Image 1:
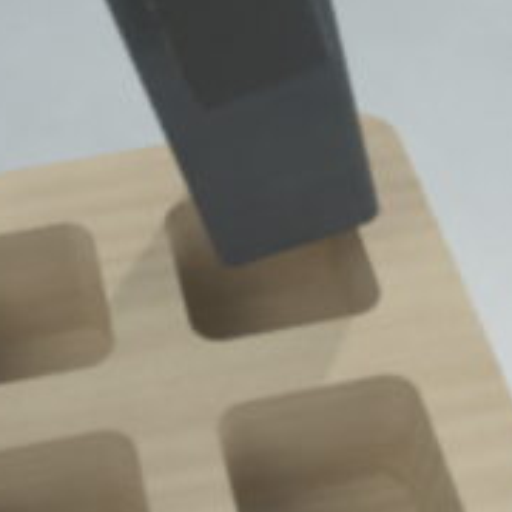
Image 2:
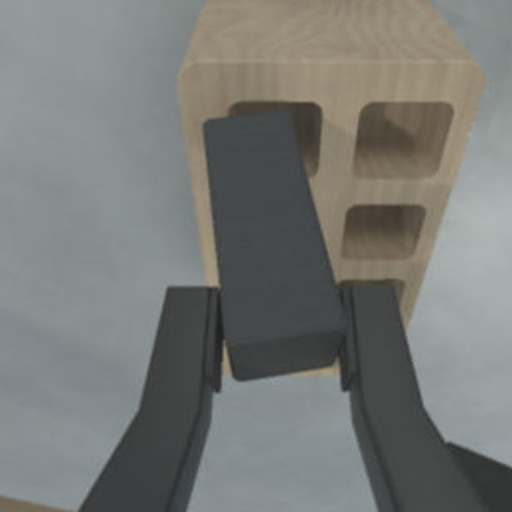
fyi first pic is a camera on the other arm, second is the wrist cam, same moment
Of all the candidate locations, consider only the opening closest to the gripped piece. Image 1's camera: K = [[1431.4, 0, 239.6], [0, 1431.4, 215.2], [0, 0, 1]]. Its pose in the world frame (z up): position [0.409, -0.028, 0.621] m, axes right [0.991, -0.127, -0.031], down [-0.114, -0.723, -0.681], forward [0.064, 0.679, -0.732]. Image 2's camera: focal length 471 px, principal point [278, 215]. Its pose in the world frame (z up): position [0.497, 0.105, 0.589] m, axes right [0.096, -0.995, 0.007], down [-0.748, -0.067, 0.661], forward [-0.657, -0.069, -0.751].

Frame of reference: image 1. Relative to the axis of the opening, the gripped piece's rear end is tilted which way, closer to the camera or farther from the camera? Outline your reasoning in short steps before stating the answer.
Tip at [281, 181]
10 mm back along its center line: [268, 140]
If it were straight, that would be at [280, 127]
The difference has a component of 10.8 px closer to the camera
At about 5.35 px/mm, that's 10.8 / 5.35 = 2.0 mm
Its rear end leans asin(2.0 / 10) = 12° that way, so its tip points farther from the camera
Answer: closer
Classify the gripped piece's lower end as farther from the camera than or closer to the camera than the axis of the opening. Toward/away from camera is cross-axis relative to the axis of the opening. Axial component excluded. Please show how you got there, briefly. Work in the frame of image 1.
Image 1: tip at [281, 181], opening at [269, 255]
Image 2: tip at [248, 144], opening at [275, 142]
Let g be the gap along the axis, d the offset away from image 1's camera, and s the offset to the right in image 1
s ≈ 1.8 mm
In image 1 it looks 10.0 mm out along the axis: 0.66 g + 0.75 d - 0.01 s = 10.0
In image 2 it looks -7.2 mm across the axis (right is positive): -0.97 d + 0.22 s = -7.2
Solving: g = 6.3 mm, d = 7.8 mm
Answer: farther
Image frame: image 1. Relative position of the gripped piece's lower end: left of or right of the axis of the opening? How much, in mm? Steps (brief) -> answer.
Tip at [281, 181], opening at [269, 255]
Gap along the axis ≈ 6.3 mm
Pushed straight in, it lands at [282, 213]
Its miss has a component of 13.0 px right
Scale that way ≈ 7.33 px/mm
Offset = 13.0 / 7.33 = 1.8 mm
Answer: right, 1.8 mm
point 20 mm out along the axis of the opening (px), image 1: [267, 149]
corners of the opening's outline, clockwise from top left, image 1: [159, 205], [337, 172], [388, 309], [194, 347]
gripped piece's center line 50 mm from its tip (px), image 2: [279, 317]
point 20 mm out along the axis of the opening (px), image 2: [275, 186]
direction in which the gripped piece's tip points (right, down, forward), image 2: [-0.17, -0.79, 0.59]
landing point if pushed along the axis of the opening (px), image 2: [249, 132]
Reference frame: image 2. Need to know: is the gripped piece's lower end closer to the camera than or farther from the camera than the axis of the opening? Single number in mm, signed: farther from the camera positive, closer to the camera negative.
-3.1
